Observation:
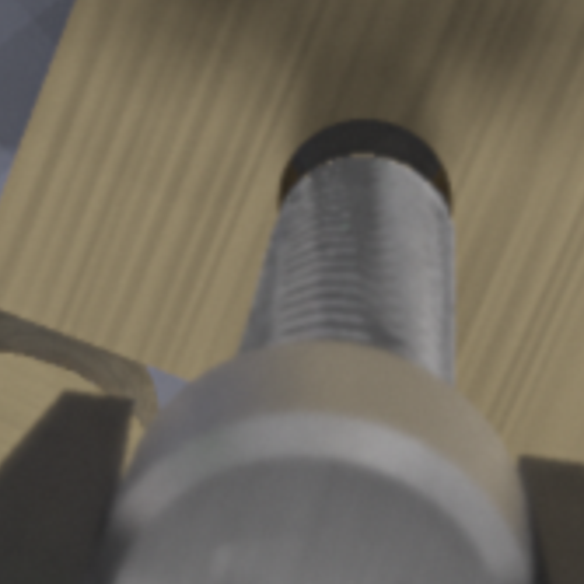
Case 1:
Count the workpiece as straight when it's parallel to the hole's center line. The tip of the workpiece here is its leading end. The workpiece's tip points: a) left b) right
b
